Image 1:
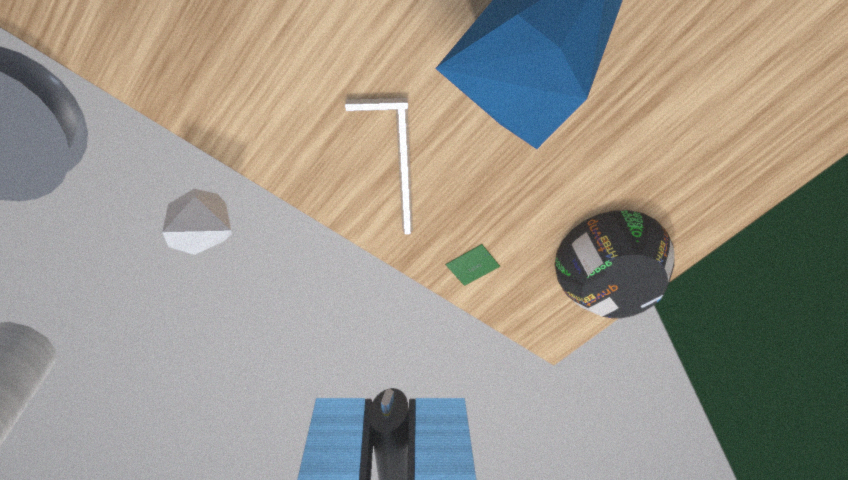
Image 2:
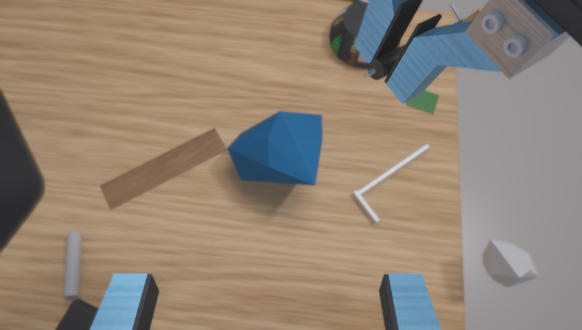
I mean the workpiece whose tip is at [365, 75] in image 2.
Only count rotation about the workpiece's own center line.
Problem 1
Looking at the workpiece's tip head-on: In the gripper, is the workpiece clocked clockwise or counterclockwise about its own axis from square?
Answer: clockwise
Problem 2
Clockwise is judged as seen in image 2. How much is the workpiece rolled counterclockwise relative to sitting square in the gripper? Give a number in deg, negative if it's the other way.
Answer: -17
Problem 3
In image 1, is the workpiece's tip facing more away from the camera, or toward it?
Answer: toward
